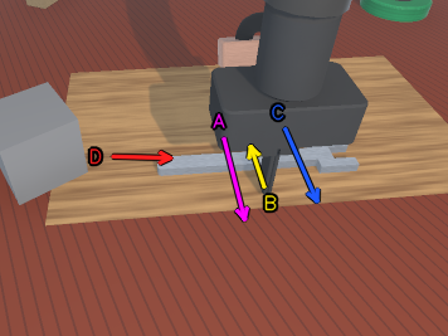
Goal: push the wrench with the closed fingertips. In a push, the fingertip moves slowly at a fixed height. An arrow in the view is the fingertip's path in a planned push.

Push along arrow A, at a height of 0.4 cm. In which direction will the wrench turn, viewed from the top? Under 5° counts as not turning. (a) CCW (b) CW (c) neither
a
